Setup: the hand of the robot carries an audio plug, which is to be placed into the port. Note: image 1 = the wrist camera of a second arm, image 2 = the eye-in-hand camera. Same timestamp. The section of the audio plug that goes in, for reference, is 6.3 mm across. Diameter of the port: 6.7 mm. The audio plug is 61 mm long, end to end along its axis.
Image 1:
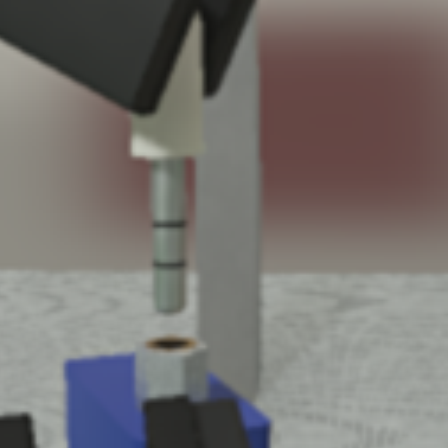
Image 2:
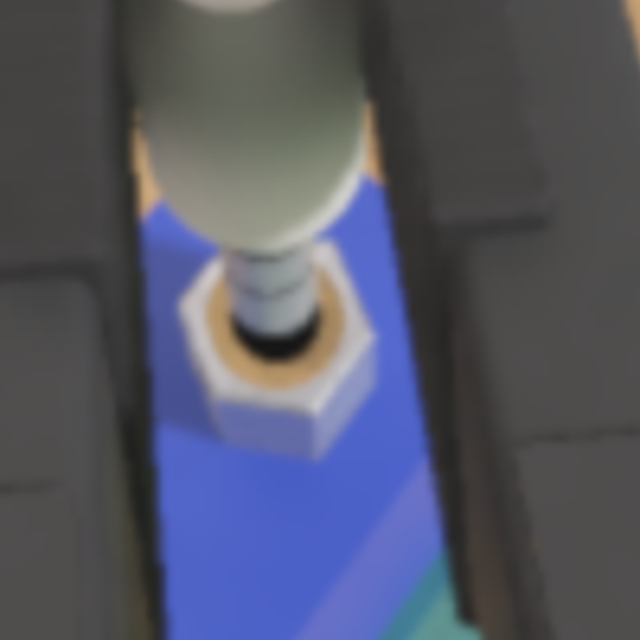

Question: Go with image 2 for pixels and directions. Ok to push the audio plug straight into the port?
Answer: Yes. It's lined up and straight, so slide it straight in.
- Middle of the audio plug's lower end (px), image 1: (170, 311)
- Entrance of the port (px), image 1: (171, 343)
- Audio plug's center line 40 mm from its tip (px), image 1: (166, 98)
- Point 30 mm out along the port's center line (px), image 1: (168, 187)
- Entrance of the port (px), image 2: (275, 317)
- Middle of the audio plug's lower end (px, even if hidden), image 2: (271, 290)
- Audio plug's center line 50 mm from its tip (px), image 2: (239, 12)
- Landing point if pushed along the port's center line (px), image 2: (275, 317)
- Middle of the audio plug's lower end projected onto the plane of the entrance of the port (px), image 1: (171, 343)
